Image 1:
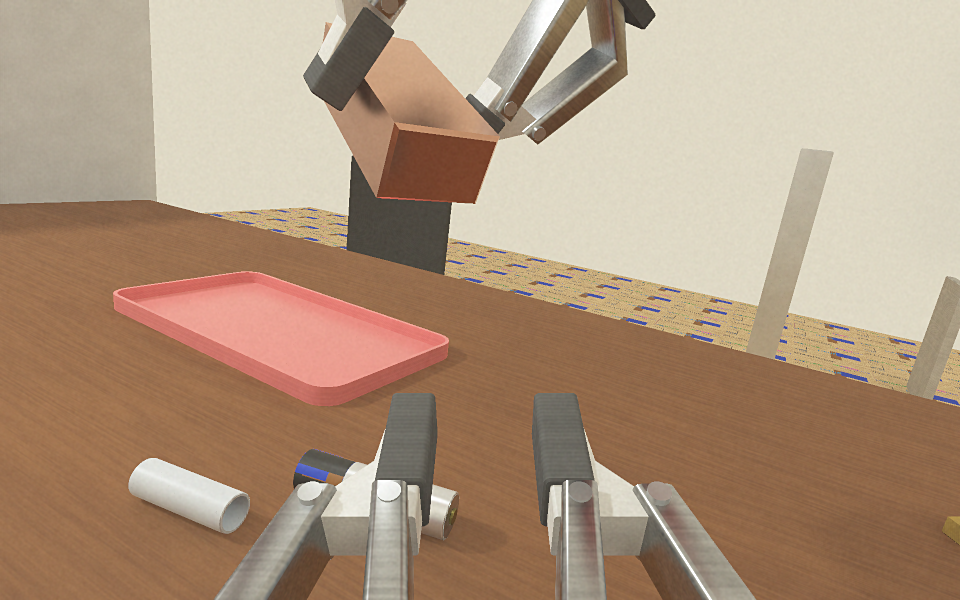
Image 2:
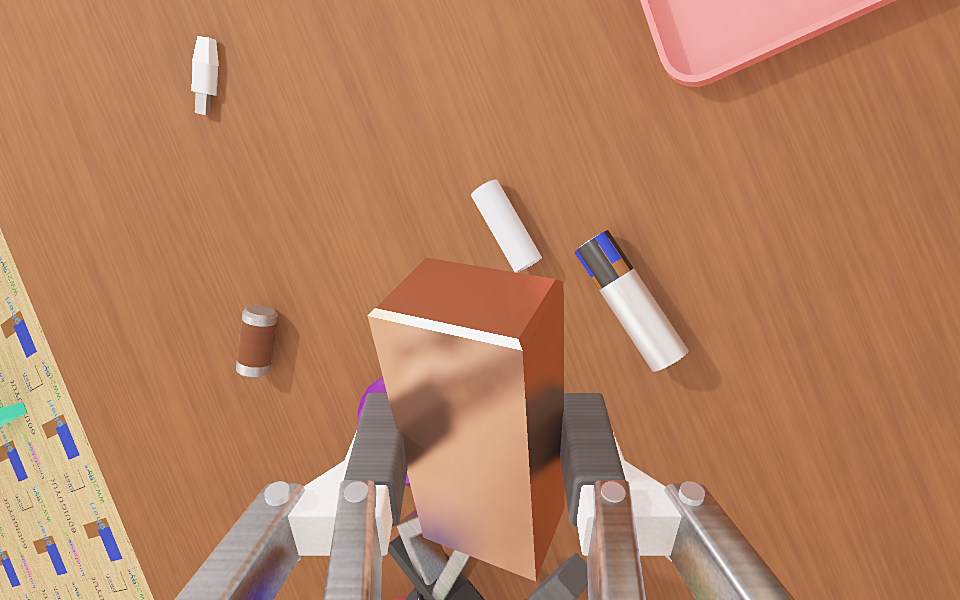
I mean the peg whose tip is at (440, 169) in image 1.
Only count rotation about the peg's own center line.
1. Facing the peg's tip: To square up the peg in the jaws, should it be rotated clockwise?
yes

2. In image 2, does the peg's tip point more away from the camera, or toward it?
away
